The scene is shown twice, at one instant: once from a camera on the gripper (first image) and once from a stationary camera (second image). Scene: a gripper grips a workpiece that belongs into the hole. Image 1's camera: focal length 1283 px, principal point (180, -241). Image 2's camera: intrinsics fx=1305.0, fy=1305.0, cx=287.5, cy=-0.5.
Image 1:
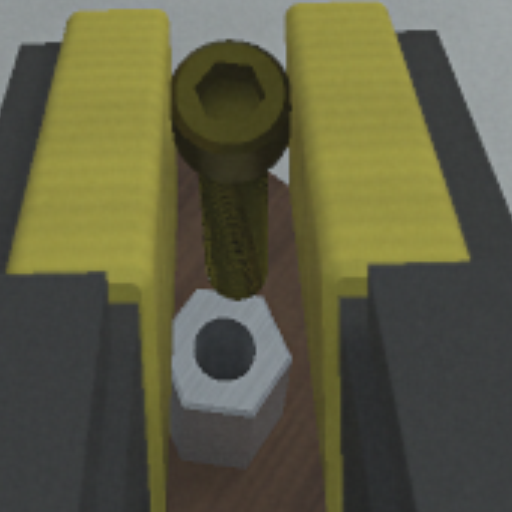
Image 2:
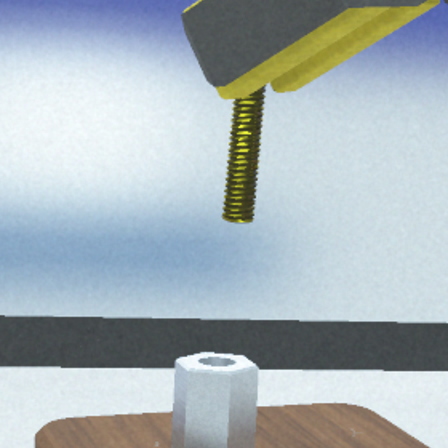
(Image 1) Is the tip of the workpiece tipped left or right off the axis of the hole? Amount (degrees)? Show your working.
Tip at (236, 270)
30 mm back along its center line: (230, 99)
If it were straight, that would be at (258, 60)
The difference has a component of 23.9 px left
At about 15.89 px/mm, that's 23.9 / 15.89 = 1.5 mm
Its tail end leans asin(1.5 / 30) = 3° that way, so its tip points right
=> Right, 3°
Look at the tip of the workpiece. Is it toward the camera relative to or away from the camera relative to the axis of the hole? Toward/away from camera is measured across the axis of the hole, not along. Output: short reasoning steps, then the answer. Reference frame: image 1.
Image 1: tip at (236, 270), hole at (224, 349)
Image 2: tip at (237, 219), hole at (217, 361)
Let g be the gap along the axis, d the offset away from image 1's camera, and s the offset to the right in image 1
s ≈ 0.4 mm
In image 1 it looks 5.8 mm out along the axis: 0.37 g + 0.93 d = 5.8
In image 2 it looks 20.5 mm out along the axis: 0.97 g + 0.15 d + 0.18 s = 20.5
Solving: g = 21.4 mm, d = -2.3 mm
=> Toward
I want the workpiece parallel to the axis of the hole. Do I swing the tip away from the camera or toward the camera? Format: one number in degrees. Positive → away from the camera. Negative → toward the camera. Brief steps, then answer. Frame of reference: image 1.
Tip at (236, 270)
30 mm back along its center line: (230, 99)
If it were straight, that would be at (258, 60)
The difference has a component of 39.9 px toward the camera
At about 13.77 px/mm, that's 39.9 / 13.77 = 2.9 mm
Its tail end leans asin(2.9 / 30) = 6° that way, so its tip points away from the camera
=> -6
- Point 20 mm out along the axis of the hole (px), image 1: (234, 250)
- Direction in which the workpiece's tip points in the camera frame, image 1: [0.05, 0.66, 0.75]
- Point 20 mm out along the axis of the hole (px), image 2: (224, 226)
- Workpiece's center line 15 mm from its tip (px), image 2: (247, 120)
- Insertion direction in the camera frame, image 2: [-0.05, 1.00, -0.04]
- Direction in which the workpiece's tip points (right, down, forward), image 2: [-0.09, 0.99, 0.06]
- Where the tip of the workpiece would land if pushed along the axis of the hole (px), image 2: (230, 364)
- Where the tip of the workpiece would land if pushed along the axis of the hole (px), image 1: (226, 374)
